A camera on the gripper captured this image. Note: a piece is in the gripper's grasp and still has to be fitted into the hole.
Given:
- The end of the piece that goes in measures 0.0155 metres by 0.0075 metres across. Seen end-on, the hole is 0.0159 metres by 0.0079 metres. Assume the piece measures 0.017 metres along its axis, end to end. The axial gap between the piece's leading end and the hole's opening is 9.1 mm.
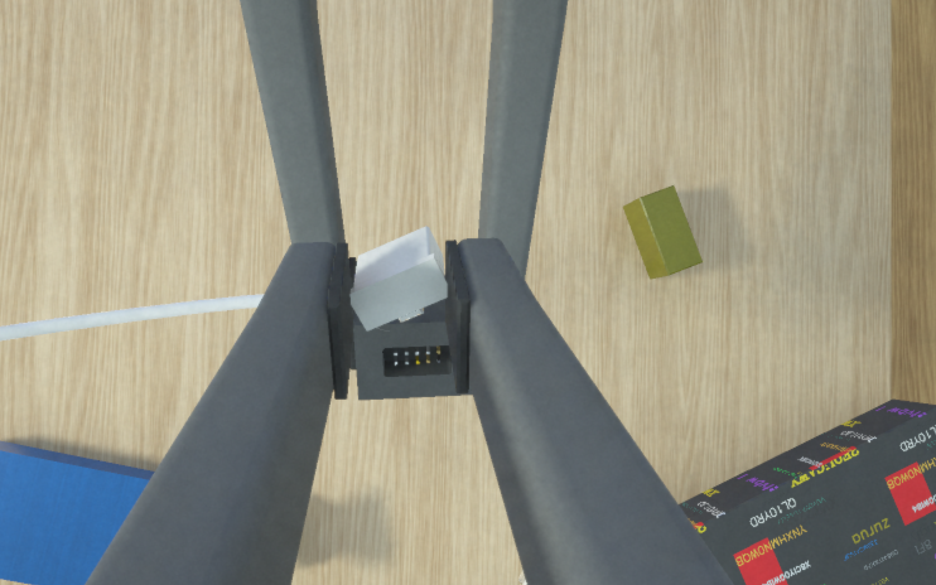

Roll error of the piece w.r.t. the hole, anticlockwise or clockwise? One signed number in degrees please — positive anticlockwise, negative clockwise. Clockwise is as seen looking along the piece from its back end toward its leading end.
+24
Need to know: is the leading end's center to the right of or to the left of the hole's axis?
Left
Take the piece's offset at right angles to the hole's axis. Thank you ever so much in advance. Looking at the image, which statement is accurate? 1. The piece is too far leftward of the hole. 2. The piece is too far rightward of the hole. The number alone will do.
1
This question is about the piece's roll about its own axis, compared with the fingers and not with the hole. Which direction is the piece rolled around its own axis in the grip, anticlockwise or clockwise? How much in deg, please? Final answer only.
Anticlockwise, 24°
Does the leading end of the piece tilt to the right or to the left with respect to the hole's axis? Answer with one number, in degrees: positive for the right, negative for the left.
+2
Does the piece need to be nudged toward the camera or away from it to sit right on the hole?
Away from it
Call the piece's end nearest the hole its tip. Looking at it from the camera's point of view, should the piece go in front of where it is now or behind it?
behind
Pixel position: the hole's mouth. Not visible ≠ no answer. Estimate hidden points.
[417, 361]
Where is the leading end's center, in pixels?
[400, 256]
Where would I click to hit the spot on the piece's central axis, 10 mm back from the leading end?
[400, 277]
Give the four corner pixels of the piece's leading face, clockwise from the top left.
[356, 255], [428, 224], [444, 256], [374, 286]
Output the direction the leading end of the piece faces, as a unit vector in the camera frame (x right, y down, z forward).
[-0.08, -0.46, 0.89]
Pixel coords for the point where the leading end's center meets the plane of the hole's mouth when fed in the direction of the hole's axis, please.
[399, 238]
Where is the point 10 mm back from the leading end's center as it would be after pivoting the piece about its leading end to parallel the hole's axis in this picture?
[401, 277]
